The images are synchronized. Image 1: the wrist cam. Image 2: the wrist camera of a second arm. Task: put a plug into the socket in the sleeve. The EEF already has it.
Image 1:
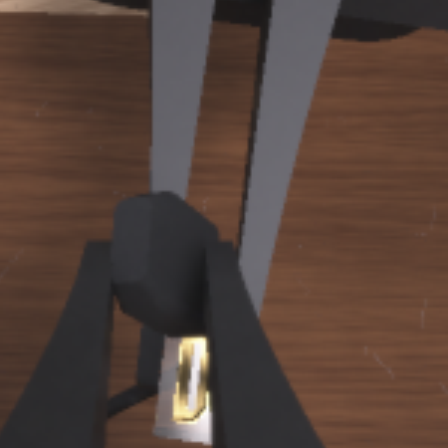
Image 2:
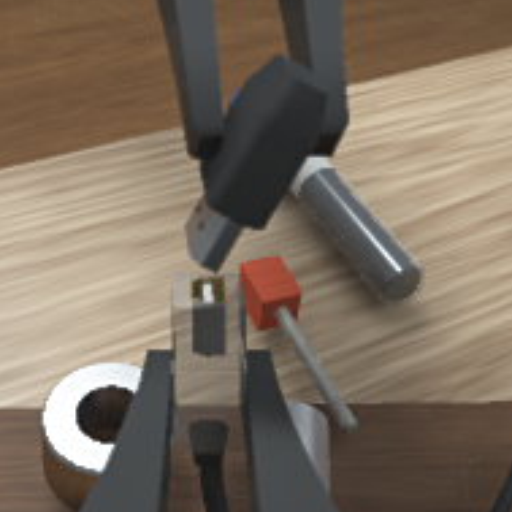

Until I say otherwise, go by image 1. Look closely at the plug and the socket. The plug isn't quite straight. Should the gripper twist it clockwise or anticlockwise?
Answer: clockwise
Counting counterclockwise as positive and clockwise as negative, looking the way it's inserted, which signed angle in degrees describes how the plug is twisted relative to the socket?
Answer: 7°
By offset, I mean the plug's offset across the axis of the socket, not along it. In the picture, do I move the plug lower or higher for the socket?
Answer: Move it lower in the picture.
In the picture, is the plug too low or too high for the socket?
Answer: It's too high in the picture.
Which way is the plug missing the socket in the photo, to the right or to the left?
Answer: It's missing it to the right.
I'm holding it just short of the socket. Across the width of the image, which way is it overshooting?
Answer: To the right.
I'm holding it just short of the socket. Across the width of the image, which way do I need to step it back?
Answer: To the left.
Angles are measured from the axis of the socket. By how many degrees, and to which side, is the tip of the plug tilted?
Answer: 27° to the right
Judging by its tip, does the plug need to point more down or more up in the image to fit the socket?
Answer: up
